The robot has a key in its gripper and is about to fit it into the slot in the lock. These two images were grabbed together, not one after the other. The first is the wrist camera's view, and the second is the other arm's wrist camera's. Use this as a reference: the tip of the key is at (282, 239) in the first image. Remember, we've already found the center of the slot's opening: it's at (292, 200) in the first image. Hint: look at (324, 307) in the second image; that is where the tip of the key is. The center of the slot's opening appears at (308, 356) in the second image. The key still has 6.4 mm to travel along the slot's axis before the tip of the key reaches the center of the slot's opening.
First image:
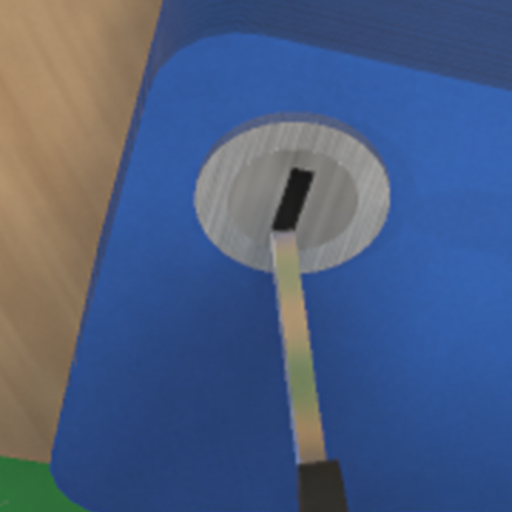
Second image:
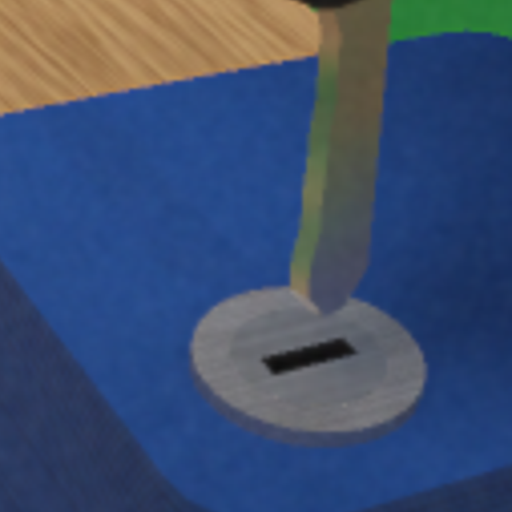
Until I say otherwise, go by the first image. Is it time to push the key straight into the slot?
Not yet. Tilt the key's tail end 6.7° left, pivoting on its tip. Roll it 17.0° clockwise, as seen from its tail end. Move the key 1 mm right. Then slide it straight in.
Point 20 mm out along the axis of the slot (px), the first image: (290, 341)
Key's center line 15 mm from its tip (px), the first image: (297, 353)
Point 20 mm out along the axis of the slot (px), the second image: (338, 175)
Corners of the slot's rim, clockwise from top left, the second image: (259, 359), (343, 337), (358, 354), (273, 376)
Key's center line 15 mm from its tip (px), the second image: (337, 159)
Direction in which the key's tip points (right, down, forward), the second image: [-0.06, 0.84, 0.55]
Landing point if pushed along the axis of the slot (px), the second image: (315, 363)
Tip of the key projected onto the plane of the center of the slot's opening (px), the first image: (283, 198)
